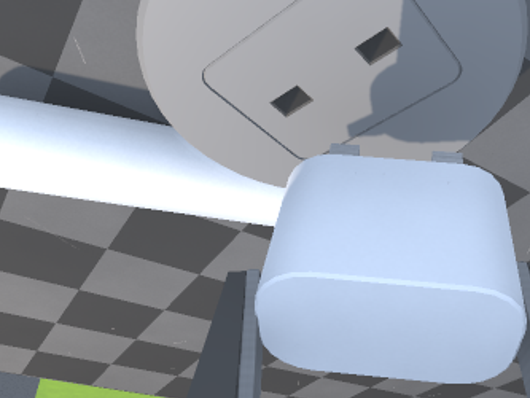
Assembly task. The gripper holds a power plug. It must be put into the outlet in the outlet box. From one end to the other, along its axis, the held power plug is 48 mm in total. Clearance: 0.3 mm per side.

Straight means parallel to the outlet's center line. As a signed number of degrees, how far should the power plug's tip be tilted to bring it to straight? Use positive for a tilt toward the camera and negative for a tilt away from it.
+13°
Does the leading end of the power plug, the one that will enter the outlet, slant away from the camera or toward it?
away
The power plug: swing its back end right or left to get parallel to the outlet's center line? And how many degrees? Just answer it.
Right, 7°
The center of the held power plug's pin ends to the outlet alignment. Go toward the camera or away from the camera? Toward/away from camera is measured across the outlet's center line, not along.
Toward
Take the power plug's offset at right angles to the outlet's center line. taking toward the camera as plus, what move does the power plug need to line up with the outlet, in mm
+18.2 mm
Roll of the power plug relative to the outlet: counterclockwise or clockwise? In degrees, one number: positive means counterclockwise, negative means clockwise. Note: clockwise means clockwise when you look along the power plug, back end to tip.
-38
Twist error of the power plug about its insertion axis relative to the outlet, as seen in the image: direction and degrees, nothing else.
clockwise 38°
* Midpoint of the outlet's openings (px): (333, 75)
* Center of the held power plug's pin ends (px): (395, 154)
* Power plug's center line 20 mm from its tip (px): (392, 214)
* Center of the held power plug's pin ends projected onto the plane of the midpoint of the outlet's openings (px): (392, 132)
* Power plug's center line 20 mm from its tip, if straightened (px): (405, 229)
